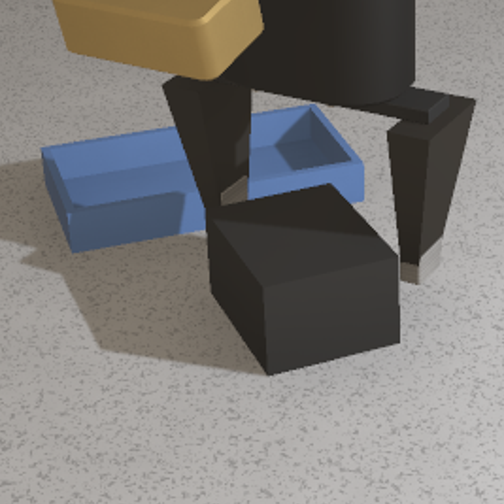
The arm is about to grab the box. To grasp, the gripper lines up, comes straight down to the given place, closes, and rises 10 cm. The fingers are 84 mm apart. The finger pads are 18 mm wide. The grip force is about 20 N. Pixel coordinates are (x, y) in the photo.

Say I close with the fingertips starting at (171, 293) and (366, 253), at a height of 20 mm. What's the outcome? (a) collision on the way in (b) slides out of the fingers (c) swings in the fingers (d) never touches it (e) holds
e
